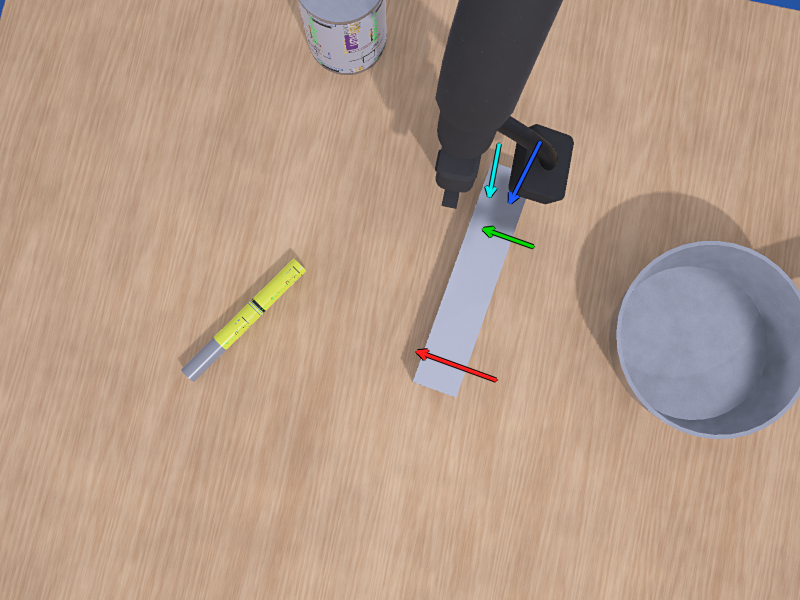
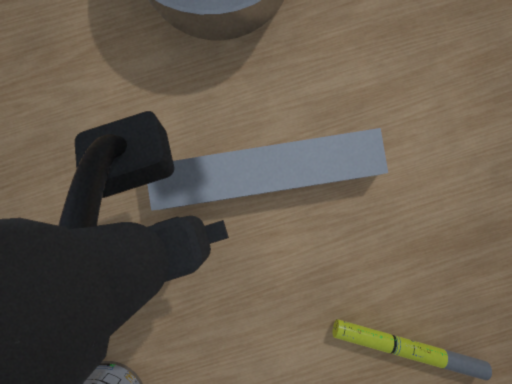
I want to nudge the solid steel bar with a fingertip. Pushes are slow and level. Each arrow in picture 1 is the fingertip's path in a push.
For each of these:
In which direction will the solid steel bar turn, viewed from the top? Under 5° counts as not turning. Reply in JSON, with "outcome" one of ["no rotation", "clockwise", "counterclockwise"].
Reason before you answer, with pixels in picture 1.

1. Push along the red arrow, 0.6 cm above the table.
Center of mass: [472, 279]
Path: [495, 379] to [418, 351]
Looking along the push, its line passes 7.7 cm left of the center of mass.
Pushing on the left turns it clockwise.
Answer: {"outcome": "clockwise"}
